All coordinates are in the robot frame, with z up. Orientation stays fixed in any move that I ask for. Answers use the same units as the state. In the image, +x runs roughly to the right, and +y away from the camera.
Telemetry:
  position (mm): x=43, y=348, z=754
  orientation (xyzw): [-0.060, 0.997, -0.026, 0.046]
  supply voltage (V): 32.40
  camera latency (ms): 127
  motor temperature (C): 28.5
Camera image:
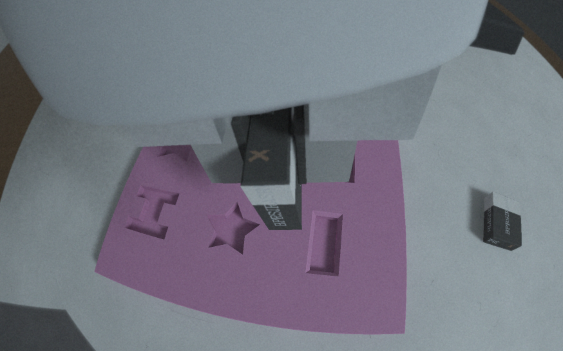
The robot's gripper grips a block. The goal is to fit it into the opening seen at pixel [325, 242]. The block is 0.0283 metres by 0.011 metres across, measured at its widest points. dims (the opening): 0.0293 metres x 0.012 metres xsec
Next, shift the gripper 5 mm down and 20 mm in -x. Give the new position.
x=23, y=348, z=749
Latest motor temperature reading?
28.5 C
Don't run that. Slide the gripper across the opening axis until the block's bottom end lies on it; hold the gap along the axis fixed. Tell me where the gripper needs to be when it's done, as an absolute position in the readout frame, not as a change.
x=63, y=344, z=754
